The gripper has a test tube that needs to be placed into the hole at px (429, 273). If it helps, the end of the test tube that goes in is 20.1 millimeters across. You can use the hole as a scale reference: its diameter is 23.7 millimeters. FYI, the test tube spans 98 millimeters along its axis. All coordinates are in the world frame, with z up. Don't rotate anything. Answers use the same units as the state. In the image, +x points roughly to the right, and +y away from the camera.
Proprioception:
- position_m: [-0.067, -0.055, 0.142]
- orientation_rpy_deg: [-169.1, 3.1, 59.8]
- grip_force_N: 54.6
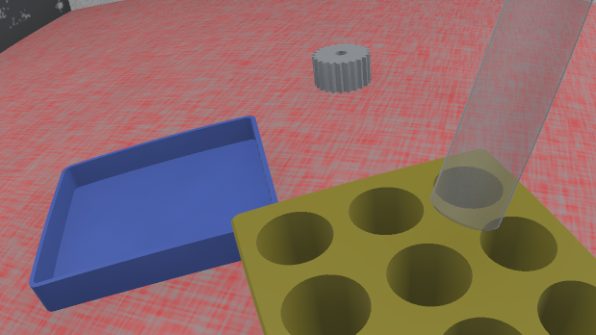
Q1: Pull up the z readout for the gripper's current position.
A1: 0.142
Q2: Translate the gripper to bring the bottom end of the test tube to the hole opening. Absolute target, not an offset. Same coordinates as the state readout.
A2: [-0.075, -0.065, 0.129]
